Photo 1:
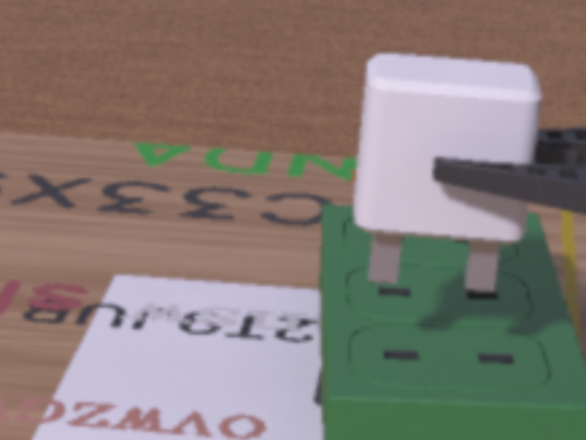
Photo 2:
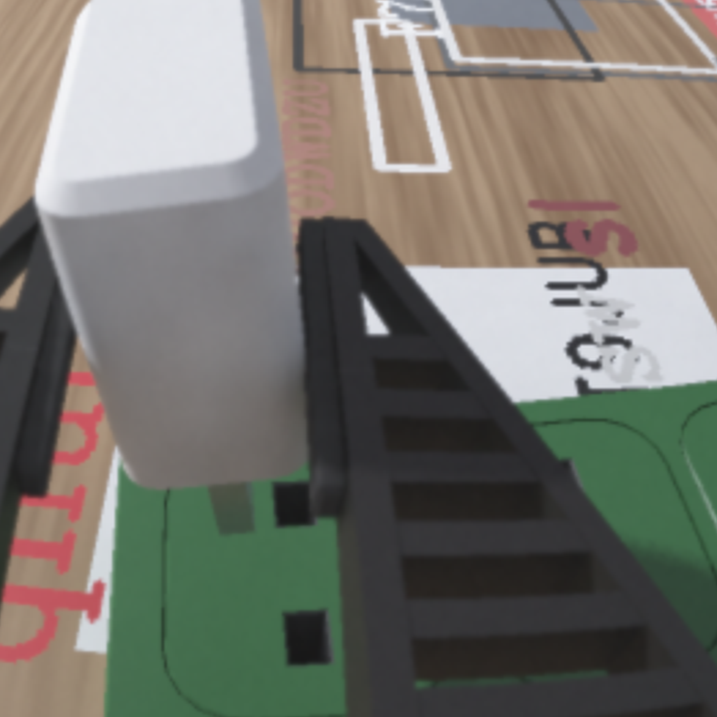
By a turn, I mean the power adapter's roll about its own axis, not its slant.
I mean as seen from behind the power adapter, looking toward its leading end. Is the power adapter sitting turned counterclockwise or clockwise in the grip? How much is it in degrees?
counterclockwise, 3 degrees
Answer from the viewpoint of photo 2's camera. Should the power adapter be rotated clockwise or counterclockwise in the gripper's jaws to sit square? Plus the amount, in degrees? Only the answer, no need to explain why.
clockwise, 3 degrees
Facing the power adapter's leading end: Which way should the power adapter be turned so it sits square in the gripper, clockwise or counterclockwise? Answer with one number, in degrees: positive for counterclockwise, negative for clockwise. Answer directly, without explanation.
3
